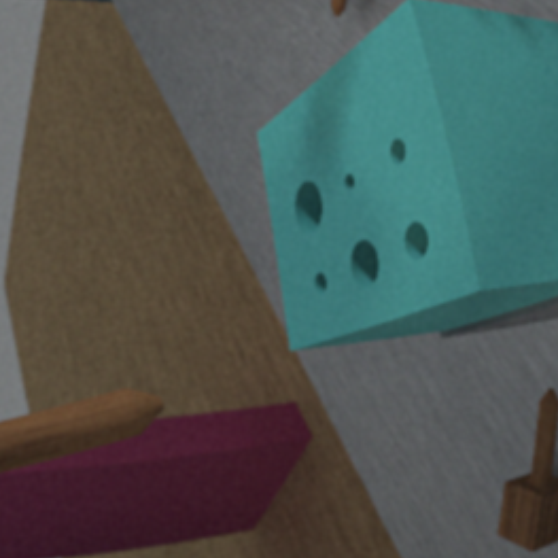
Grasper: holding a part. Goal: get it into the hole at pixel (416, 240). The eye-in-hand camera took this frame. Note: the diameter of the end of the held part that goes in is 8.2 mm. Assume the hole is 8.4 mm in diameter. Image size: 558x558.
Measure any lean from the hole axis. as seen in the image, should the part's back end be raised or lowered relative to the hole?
it should be raised.
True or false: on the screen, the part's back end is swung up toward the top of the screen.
False
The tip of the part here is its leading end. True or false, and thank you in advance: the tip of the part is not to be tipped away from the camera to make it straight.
False
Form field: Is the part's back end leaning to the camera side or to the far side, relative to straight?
The back end leans 10.0° to the far side.
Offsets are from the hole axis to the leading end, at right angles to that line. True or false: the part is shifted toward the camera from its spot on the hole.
True
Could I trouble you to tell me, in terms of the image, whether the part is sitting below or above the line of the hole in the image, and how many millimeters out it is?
Below, 27 mm
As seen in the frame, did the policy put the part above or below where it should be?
Below
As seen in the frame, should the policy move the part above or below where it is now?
Above
